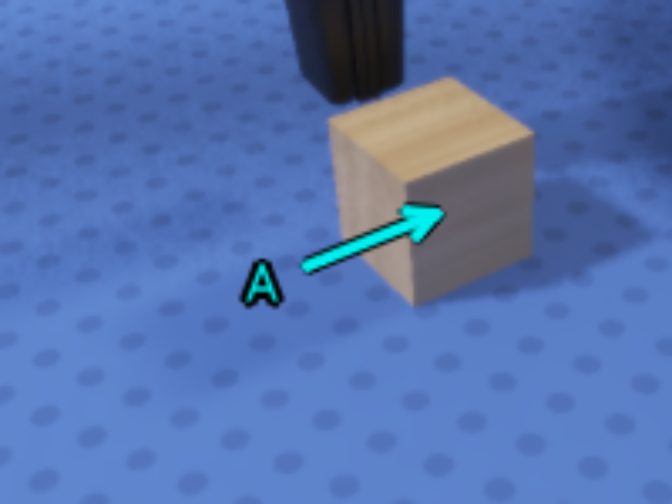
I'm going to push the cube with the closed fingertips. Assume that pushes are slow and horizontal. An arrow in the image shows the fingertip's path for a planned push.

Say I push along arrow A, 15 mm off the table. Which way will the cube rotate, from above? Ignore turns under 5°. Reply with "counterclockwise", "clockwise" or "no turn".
counterclockwise
